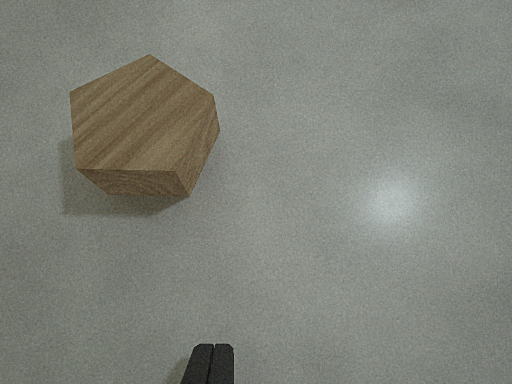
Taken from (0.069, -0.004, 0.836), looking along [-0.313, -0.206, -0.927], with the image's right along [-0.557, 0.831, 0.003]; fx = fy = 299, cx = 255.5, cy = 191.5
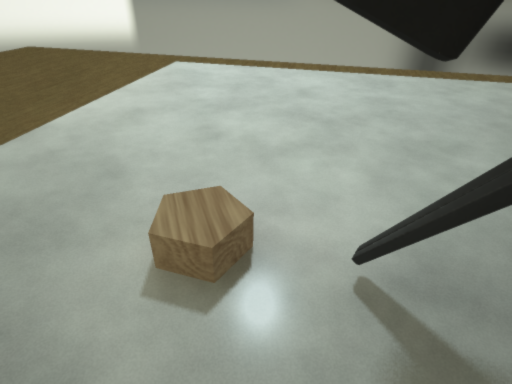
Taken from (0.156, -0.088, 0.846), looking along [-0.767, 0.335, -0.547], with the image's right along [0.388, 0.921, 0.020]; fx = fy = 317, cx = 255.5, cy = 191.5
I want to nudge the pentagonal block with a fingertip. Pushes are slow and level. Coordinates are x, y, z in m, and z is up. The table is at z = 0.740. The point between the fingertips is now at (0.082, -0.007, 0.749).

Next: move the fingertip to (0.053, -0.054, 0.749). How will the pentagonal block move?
It slides along with almost no turn.

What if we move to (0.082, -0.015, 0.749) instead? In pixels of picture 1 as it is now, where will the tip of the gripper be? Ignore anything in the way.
(192, 331)
